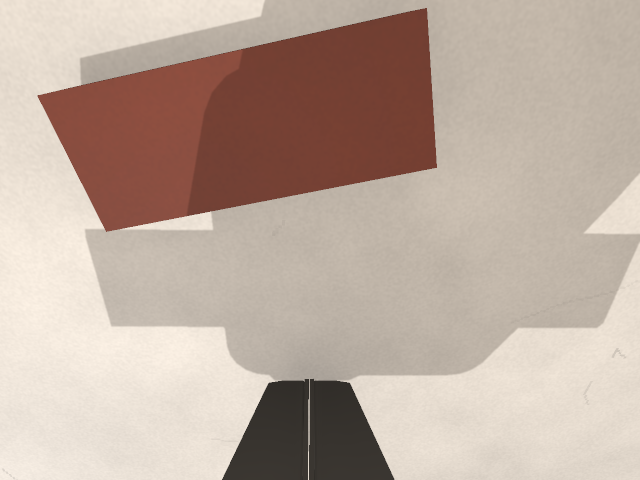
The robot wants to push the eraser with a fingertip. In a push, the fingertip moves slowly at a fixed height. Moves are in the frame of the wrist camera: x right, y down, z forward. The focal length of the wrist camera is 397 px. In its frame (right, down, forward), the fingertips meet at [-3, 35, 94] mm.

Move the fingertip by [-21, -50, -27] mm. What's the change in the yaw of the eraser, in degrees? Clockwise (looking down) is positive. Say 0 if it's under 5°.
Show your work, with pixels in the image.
The push goes from [309, 388] to [181, 153].
In the image, it goes mostly up.
The center of mass is at [252, 125].
The push's line passes left of the center of mass.
Pushing up, left of the center of mass, turns it clockwise.
Answer: 21
